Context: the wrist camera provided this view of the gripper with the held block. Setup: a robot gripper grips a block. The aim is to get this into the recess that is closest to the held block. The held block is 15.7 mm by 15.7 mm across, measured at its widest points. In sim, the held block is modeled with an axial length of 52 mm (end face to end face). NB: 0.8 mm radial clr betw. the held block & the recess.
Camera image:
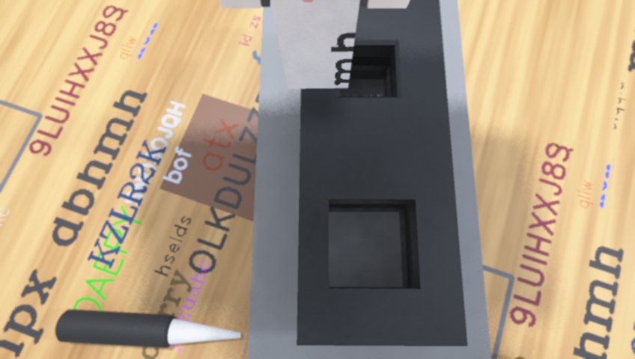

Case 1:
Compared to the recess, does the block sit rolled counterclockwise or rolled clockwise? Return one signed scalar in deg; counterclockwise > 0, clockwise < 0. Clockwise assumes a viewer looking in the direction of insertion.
+0.6
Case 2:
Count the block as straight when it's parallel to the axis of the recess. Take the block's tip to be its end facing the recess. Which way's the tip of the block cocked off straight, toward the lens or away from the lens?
Away
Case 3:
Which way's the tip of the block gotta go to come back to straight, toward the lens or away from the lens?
Toward
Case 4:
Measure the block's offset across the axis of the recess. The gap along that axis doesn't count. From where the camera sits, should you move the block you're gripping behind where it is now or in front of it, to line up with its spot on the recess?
Behind
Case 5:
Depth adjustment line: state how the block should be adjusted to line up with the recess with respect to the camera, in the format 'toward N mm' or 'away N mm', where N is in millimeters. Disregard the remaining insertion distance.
away 7.1 mm
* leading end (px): (317, 61)
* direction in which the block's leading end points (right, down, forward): [0.02, 0.21, 0.98]
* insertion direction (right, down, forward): [0.00, 0.24, 0.97]
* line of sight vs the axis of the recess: 30.4 degrees
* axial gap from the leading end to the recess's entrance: 12.9 mm
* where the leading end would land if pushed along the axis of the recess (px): (317, 84)
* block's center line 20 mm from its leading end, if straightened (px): (317, 12)
